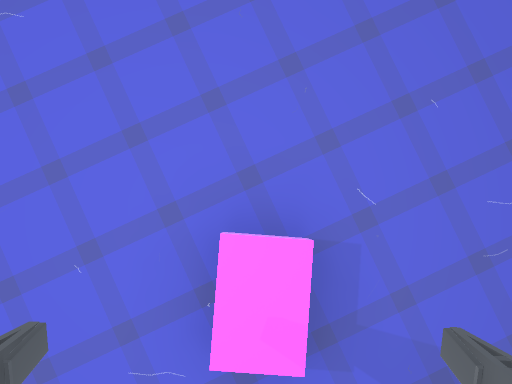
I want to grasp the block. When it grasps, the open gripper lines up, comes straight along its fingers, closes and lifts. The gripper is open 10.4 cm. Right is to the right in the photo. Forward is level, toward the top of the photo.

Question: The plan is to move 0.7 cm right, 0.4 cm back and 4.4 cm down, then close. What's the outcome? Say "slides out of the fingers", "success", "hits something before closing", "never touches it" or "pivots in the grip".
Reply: never touches it

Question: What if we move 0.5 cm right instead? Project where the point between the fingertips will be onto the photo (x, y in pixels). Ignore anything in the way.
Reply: (266, 338)

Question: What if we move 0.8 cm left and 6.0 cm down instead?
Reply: (227, 297)
